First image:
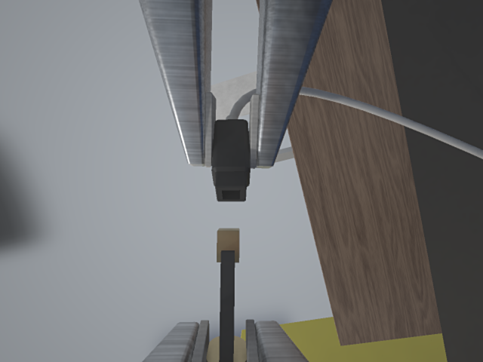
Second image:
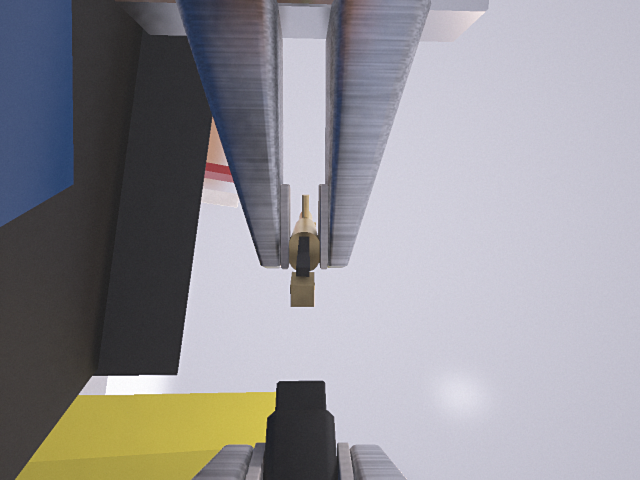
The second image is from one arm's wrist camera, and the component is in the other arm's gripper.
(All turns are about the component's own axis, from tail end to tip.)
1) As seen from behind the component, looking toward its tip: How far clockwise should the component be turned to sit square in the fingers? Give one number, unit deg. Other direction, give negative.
0
